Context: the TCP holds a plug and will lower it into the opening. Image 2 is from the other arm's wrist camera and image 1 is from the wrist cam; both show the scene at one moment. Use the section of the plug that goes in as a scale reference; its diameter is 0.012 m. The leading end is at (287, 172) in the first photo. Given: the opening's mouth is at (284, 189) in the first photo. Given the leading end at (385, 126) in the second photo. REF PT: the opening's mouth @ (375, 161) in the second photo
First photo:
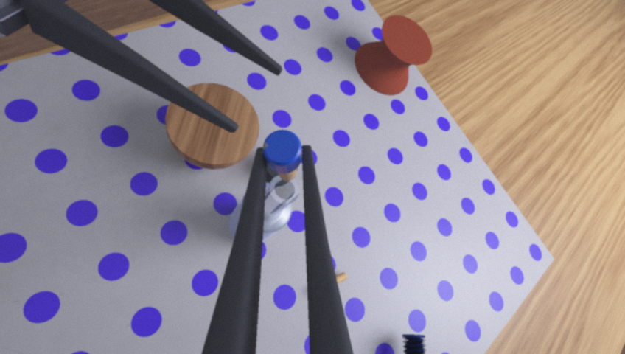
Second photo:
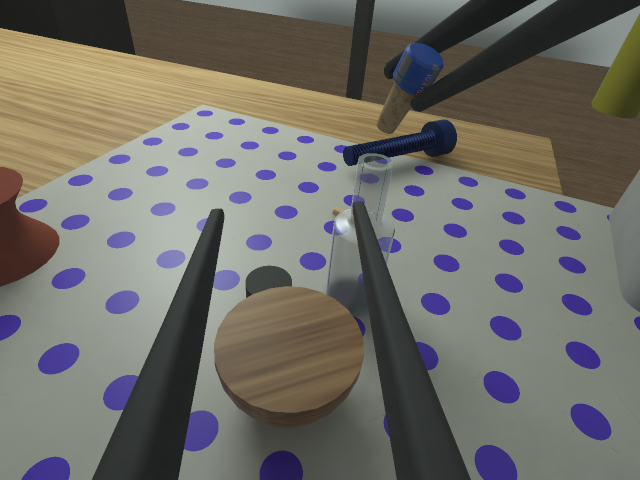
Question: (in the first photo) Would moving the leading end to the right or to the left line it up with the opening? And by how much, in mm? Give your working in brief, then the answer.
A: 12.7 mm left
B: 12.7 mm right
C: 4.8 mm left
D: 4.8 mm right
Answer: Leading end at (287, 172), opening at (284, 189)
Gap along the axis ≈ 21.2 mm
Pushed straight in, it lands at (277, 184)
Its miss has a component of 7.8 px to the left
Scale that way ≈ 1.64 px/mm
Offset = 7.8 / 1.64 = 4.8 mm
Final answer: D
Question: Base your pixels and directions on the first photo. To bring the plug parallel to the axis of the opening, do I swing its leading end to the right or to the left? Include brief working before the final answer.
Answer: Leading end at (287, 172)
30 mm back along its center line: (283, 152)
If it were straight, that would be at (306, 150)
The difference has a component of 22.3 px to the left
At about 2.1 px/mm, that's 22.3 / 2.1 = 10.6 mm
Its rear end leans asin(10.6 / 30) = 21° that way, so its leading end points to the right
Final answer: left
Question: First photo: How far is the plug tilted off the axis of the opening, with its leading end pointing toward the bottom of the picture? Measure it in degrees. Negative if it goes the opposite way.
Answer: -4
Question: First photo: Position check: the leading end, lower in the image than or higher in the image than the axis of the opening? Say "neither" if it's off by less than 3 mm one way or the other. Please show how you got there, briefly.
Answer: Leading end at (287, 172), opening at (284, 189)
Gap along the axis ≈ 21.2 mm
Pushed straight in, it lands at (277, 184)
Its miss has a component of 3.4 px toward the top of the picture
Scale that way ≈ 1.6 px/mm
Offset = 3.4 / 1.6 = 2.1 mm
Final answer: neither
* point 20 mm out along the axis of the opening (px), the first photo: (295, 178)
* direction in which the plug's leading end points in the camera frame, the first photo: [0.00, 0.29, 0.96]
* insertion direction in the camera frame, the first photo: [-0.36, 0.33, 0.87]
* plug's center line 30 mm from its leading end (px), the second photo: (416, 71)
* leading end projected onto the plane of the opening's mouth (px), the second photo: (378, 166)
